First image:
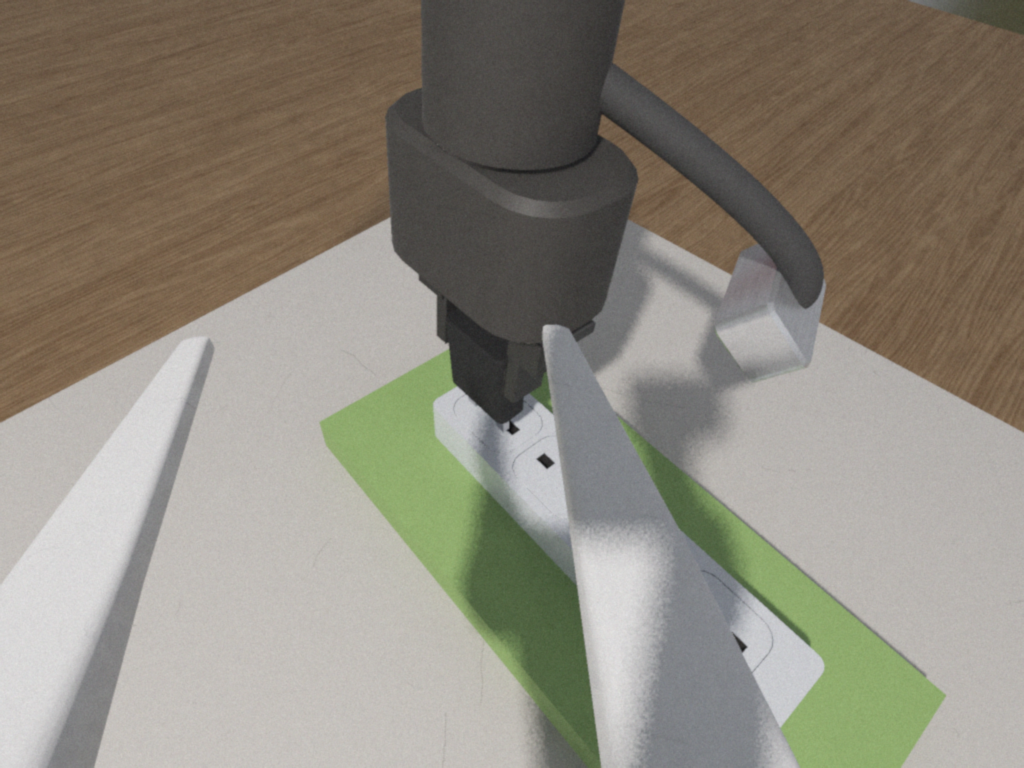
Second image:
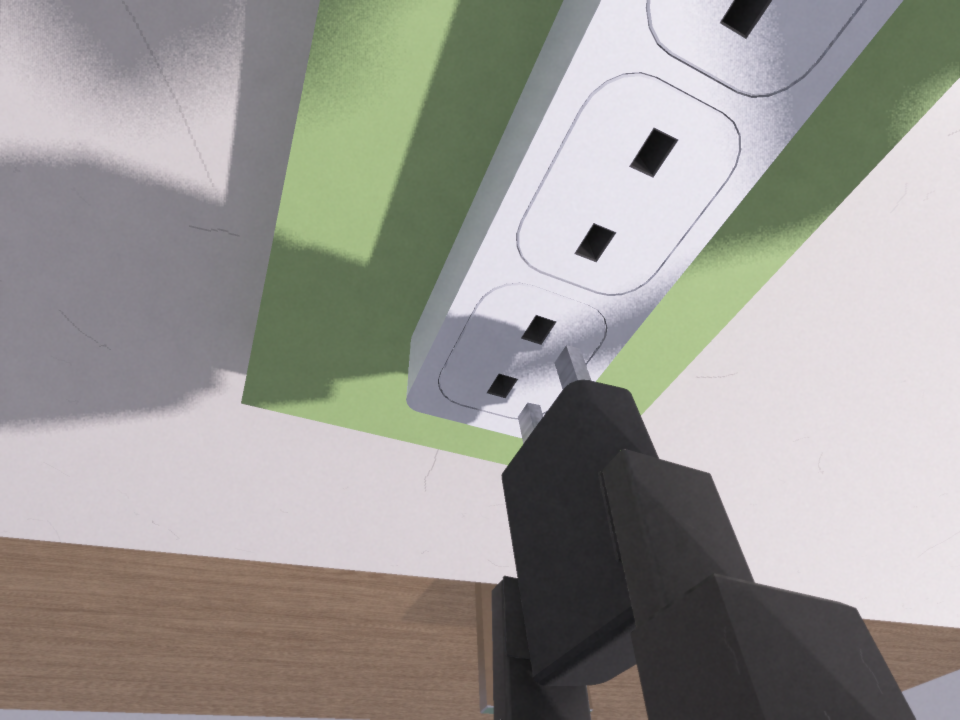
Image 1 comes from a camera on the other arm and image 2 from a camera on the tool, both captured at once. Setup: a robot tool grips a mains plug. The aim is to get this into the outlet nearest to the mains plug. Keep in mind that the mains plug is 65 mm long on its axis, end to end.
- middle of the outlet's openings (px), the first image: [497, 415]
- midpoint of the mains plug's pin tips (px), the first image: [488, 414]
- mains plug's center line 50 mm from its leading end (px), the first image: [485, 353]
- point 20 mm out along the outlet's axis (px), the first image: [499, 391]
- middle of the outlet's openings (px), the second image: [519, 359]
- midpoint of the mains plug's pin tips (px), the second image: [546, 383]
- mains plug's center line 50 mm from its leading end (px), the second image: [597, 566]
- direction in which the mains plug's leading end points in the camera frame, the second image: [-0.11, -0.69, 0.72]
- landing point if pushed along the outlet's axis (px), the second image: [543, 366]
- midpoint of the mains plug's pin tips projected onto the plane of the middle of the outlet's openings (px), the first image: [487, 422]
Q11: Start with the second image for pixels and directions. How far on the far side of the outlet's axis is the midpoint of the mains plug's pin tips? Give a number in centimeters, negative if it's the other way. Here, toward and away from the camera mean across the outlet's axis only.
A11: 0.4
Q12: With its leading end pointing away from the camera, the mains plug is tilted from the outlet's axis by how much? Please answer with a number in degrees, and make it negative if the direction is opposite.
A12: -2
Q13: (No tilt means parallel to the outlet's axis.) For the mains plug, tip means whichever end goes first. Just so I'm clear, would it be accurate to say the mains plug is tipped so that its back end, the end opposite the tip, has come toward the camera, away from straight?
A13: No
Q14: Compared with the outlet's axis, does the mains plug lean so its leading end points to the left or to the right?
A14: left
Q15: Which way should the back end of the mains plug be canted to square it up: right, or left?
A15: It should be canted left.
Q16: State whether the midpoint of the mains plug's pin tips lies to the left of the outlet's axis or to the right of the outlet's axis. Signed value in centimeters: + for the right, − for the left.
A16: 0.6
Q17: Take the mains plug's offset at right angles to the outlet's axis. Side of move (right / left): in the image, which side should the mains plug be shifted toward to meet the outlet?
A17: Left
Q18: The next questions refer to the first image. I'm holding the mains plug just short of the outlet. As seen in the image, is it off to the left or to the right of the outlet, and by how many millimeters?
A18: To the left, 5 mm
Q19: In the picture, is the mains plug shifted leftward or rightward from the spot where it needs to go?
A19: It's shifted leftward.
